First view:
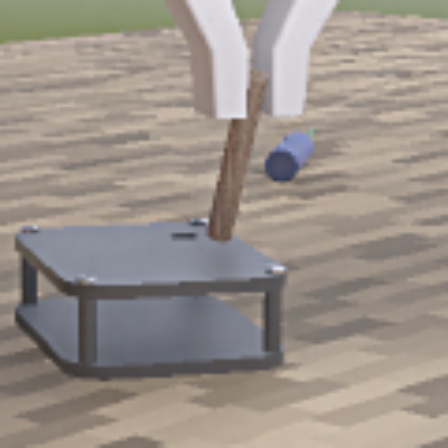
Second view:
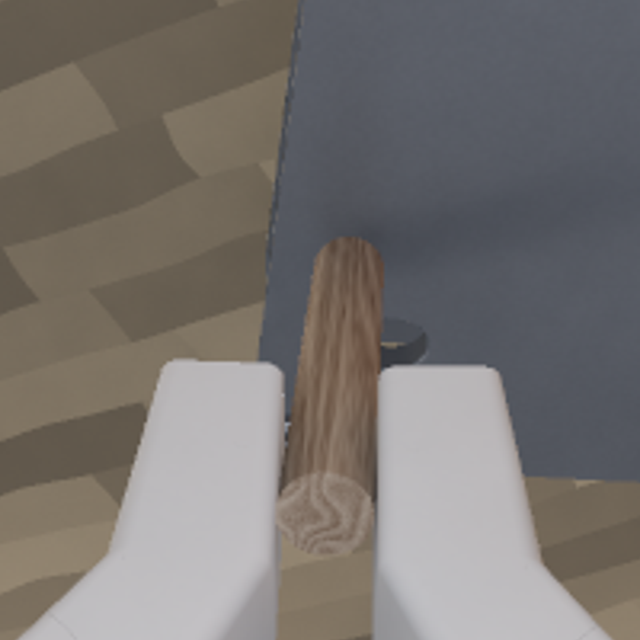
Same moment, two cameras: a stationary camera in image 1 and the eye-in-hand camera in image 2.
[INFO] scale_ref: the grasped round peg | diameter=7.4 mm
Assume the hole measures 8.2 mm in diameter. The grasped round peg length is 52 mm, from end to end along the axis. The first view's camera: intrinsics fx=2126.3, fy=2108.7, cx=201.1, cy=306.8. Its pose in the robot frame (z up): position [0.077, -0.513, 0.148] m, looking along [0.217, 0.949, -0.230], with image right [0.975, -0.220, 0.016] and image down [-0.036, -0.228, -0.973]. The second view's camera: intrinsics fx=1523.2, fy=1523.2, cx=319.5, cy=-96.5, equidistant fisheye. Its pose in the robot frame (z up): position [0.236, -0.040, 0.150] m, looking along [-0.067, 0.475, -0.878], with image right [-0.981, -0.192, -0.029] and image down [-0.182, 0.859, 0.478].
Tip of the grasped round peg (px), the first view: (219, 235)
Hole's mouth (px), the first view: (183, 236)
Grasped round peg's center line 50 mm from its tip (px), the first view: (253, 81)
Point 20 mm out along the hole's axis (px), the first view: (184, 168)
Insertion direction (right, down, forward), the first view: [-0.02, 0.97, 0.23]
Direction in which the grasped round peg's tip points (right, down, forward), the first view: [-0.18, 0.83, 0.53]
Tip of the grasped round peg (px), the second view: (349, 269)
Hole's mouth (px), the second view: (391, 345)
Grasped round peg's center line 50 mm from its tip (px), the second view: (326, 501)
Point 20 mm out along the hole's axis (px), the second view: (392, 479)
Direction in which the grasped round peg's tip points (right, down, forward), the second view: [0.05, -0.13, 0.99]
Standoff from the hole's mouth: 2.6 mm
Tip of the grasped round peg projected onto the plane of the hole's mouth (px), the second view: (349, 252)
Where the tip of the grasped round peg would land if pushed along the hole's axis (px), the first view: (218, 244)

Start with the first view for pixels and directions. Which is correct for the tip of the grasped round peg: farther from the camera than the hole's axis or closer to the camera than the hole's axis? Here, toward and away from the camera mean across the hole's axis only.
Closer

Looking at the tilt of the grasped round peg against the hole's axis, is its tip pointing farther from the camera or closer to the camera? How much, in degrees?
Farther, 19°

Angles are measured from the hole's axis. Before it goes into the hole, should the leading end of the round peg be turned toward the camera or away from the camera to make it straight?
toward

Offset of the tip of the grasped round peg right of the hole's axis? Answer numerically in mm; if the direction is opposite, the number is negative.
10.4

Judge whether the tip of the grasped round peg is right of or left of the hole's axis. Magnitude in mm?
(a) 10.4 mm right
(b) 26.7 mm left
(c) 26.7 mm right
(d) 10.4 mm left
a

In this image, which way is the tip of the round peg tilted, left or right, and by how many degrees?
Left, 10 degrees

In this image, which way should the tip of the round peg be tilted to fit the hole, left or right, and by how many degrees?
Right, 10 degrees
